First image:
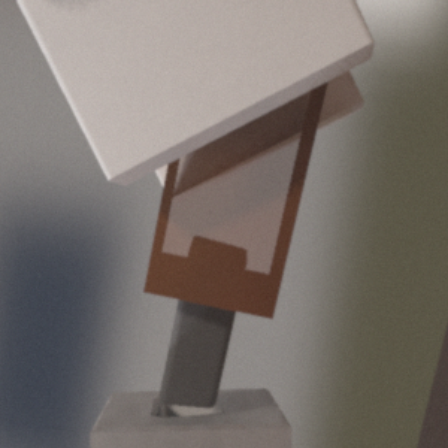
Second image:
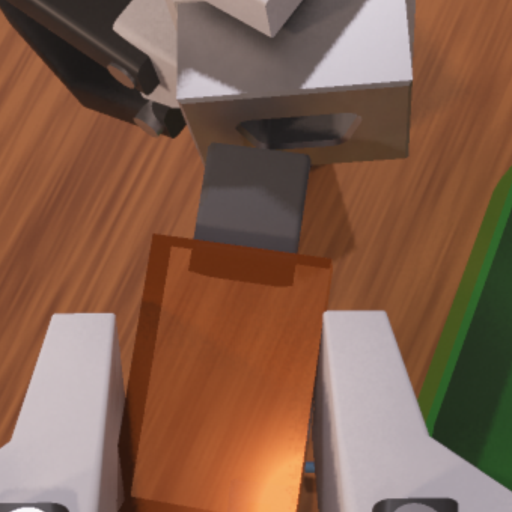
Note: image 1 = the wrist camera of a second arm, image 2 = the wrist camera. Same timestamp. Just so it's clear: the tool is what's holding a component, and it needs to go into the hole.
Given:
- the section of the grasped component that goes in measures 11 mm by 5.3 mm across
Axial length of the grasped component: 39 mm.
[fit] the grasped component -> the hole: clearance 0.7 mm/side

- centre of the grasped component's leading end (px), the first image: (189, 390)
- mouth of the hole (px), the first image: (190, 405)
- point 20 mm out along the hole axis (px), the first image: (185, 204)
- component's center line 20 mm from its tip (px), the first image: (232, 184)
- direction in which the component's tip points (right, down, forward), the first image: [-0.19, 0.94, 0.30]
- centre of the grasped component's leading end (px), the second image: (261, 153)
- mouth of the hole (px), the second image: (299, 132)
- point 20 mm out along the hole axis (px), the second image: (307, 310)
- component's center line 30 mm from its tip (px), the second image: (218, 434)
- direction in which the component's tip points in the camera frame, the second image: [0.15, -0.98, 0.14]
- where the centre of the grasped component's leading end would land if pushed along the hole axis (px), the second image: (261, 135)
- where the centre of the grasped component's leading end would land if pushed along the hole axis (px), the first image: (189, 412)

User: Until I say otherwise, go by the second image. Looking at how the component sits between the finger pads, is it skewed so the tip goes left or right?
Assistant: right

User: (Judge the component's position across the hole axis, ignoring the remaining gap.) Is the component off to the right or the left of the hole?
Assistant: It's off to the left.

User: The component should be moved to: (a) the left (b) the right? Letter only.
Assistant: b

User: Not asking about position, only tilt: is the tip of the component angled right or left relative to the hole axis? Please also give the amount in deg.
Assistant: right, 10.3 deg

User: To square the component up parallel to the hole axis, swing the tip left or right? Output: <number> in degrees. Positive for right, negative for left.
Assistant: -10.3

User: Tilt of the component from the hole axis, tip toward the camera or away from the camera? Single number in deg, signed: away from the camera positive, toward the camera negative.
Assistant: -13.7
